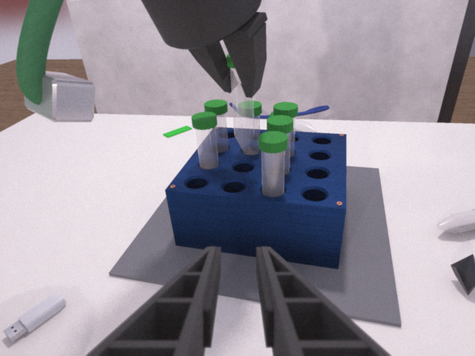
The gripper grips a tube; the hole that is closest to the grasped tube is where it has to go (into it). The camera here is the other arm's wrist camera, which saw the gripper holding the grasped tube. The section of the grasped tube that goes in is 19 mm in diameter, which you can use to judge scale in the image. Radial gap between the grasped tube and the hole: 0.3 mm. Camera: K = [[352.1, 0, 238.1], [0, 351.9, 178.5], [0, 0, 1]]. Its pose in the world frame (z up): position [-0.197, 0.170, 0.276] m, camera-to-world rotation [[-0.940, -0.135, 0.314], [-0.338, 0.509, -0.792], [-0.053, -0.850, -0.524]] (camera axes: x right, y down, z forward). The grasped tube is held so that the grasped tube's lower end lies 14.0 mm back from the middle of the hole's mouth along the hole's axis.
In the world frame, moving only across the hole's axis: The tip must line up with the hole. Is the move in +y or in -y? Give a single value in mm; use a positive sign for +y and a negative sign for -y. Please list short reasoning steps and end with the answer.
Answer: Move right ≈ -2.5 mm, along [-0.94, -0.35, 0.00]
Move away from the camera ≈ -7.0 mm, along [0.35, -0.94, 0.00]
y: -2.5 × -0.35 + -7.0 × -0.94 = 7.5 mm
=> 7.5

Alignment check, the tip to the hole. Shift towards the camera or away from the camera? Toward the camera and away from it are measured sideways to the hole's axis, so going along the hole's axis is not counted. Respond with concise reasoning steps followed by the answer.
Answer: Tip at (245, 150), hole at (243, 166)
Gap along the axis ≈ 14.0 mm
Pushed straight in, it lands at (245, 162)
Its miss has a component of 3.4 px away from the camera
Scale that way ≈ 0.49 px/mm
Offset = 3.4 / 0.49 = 6.9 mm
=> Towards

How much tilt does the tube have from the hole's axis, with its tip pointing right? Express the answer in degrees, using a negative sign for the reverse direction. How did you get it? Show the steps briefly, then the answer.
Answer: Tip at (245, 150)
50 mm back along its center line: (242, 100)
If it were straight, that would be at (242, 100)
The difference has a component of 0.0 px left
At about 1.11 px/mm, that's 0.0 / 1.11 = 0.0 mm
Its back end leans asin(0.0 / 50) = 0° that way
=> 0

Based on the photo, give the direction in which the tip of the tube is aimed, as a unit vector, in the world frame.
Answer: [0.00, 0.00, -1.00]

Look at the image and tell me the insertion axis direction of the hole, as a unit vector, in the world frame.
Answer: [0.00, 0.00, -1.00]

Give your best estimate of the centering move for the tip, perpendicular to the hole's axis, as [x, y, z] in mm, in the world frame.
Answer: [-0.1, 7.4, 0.0]

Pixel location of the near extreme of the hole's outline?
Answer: (243, 171)

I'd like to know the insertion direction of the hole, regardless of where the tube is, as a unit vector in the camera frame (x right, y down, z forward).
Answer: [0.05, 0.85, 0.52]
